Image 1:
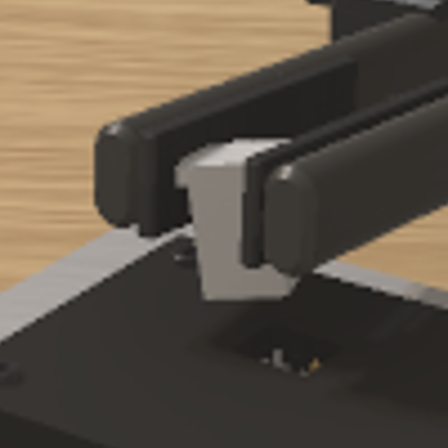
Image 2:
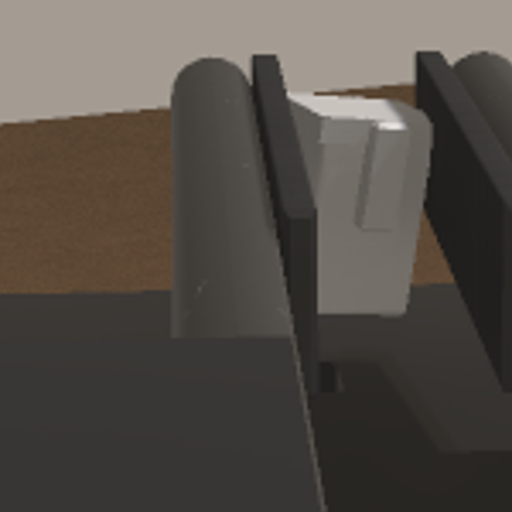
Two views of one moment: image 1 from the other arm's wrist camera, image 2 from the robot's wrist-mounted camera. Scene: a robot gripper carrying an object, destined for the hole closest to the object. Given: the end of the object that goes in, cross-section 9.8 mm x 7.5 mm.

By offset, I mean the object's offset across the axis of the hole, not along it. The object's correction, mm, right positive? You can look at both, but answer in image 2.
-4.6 mm
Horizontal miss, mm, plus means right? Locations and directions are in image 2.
4.6 mm
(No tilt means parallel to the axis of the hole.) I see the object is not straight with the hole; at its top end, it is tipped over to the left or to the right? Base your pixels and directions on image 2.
It is tipped to the right.
